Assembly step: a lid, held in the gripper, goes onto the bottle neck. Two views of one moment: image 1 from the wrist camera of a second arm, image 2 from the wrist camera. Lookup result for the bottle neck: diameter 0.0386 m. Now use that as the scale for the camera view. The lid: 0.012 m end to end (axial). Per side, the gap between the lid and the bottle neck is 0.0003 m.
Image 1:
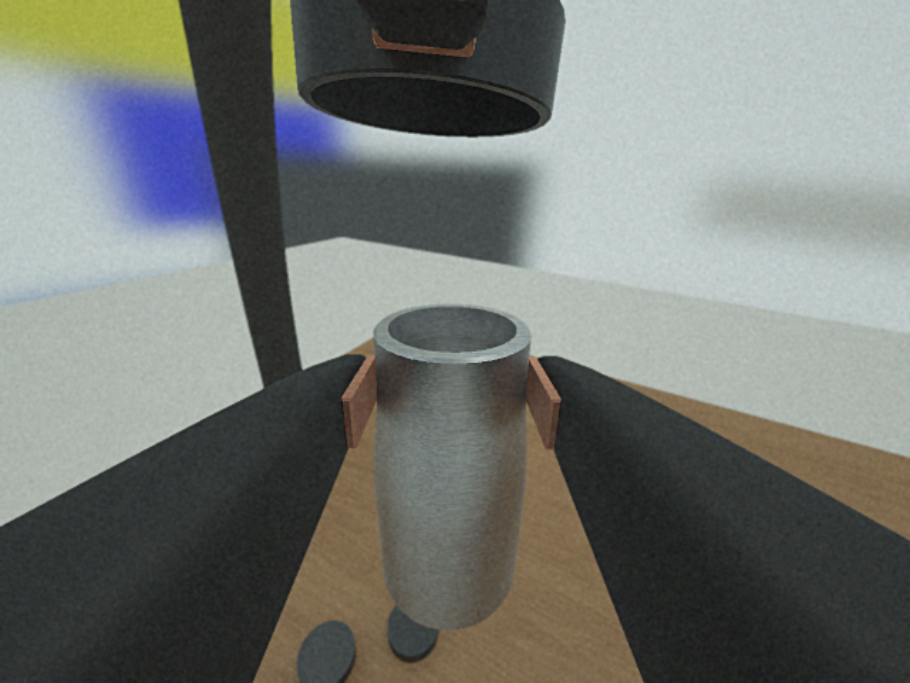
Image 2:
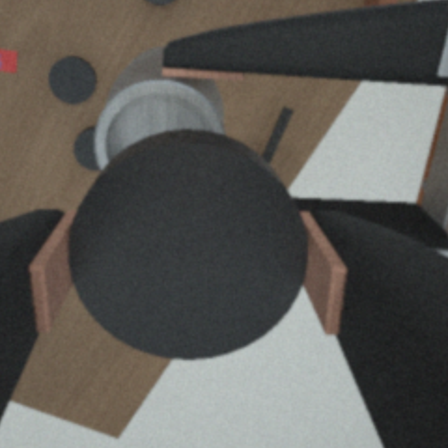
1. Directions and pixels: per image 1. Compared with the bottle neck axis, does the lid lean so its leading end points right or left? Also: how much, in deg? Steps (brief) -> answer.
Leading end at [428, 114]
10 mm back along its center line: [431, 45]
If it were straight, that would be at [428, 44]
The difference has a component of 3.1 px right
At about 5.98 px/mm, that's 3.1 / 5.98 = 0.5 mm
Its back end leans asin(0.5 / 10) = 3° that way, so its leading end points left
=> 3° left
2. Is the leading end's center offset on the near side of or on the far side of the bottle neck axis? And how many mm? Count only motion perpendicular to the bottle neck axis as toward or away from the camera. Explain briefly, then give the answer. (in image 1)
Image 1: leading end at [428, 114], bottle neck at [452, 325]
Image 2: leading end at [188, 232], bottle neck at [160, 148]
Let g be the gap along the axis, d the offset away from image 1's camera, and s the offset to the right in image 1
s ≈ -5.0 mm
In image 1 it looks 37.5 mm out along the axis: 0.94 g + 0.35 d + 0.01 s = 37.5
In image 2 it looks 8.0 mm across the axis (right is positive): -0.99 d - 0.13 s = 8.0
Solving: g = 42.7 mm, d = -7.4 mm
=> 7.4 mm to the near side
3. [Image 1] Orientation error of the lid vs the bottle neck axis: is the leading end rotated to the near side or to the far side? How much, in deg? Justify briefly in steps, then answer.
If it were straight, the lid would be seen about 100° from end-on
It's seen about 101° from end-on
Its back end leans 101 - 100 = 1° to the far side, so its leading end points to the near side
=> 1° to the near side
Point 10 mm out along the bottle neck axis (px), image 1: [453, 285]
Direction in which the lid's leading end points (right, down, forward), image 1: [-0.07, 0.93, 0.37]
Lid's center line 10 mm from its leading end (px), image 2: [187, 254]
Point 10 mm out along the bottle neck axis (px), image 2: [158, 158]
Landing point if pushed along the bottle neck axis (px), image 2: [185, 165]
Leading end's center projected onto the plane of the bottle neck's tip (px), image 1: [431, 336]
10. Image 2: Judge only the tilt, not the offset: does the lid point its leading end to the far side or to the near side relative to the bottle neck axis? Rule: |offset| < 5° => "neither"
neither
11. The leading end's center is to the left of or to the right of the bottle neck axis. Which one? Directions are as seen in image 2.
Right
